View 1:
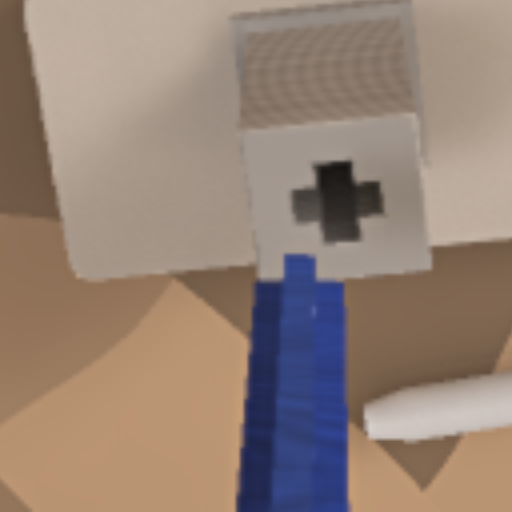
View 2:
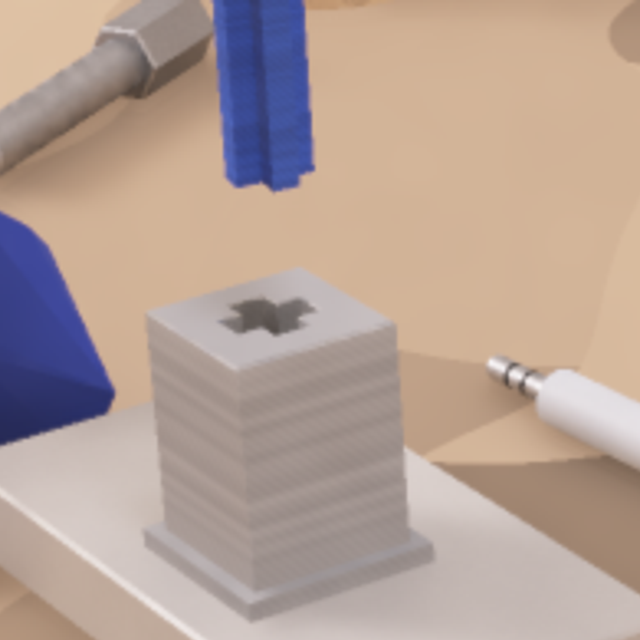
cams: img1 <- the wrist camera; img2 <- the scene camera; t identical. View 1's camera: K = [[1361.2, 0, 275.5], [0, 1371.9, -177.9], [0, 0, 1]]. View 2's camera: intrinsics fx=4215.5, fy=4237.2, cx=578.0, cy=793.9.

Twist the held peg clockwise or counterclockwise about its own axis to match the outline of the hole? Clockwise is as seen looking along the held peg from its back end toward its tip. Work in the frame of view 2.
counterclockwise

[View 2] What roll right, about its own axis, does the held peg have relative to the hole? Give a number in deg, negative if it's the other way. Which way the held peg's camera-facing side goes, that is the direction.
-7

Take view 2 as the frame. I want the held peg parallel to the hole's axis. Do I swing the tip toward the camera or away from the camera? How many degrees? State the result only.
toward, 1°

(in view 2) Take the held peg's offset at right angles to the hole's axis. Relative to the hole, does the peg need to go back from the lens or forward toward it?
Back from the lens, 4 mm.

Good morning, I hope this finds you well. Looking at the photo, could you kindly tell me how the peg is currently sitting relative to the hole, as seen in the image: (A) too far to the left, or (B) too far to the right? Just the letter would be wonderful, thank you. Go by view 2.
B

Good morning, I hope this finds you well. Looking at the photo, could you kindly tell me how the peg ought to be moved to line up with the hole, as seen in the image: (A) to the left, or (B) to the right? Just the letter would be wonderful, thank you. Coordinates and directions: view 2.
A
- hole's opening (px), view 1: (336, 203)
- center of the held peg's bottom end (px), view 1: (299, 294)
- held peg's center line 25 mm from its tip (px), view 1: (294, 464)
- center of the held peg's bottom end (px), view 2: (270, 175)
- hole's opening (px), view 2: (269, 315)
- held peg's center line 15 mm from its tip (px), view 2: (261, 47)
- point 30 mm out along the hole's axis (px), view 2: (249, 65)
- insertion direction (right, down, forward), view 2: [0.04, 0.87, 0.50]
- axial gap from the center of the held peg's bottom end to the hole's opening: 19 mm
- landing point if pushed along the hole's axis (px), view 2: (282, 329)
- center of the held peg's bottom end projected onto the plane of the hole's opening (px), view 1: (299, 200)

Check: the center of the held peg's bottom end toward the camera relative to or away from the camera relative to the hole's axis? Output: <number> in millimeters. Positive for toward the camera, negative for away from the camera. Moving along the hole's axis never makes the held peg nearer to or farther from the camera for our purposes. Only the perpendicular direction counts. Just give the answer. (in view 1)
1
